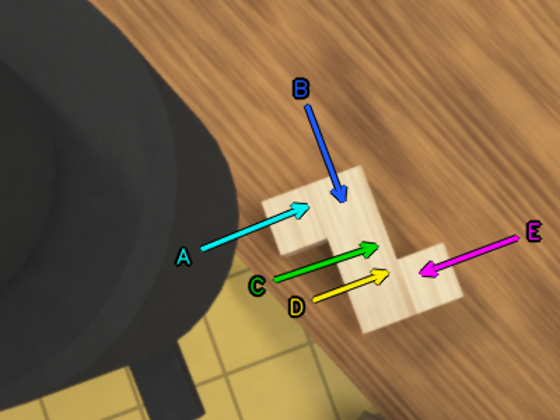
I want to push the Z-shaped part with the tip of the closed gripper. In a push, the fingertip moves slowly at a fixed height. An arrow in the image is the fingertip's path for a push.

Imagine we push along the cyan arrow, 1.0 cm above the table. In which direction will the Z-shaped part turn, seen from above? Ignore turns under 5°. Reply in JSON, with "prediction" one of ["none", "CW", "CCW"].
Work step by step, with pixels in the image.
The push goes from (202, 248) to (305, 206).
In the image, it goes mostly right.
The center of mass is at (361, 250).
The push's line passes above the center of mass.
Pushing right, above the center of mass, turns it clockwise.
Answer: {"prediction": "CW"}
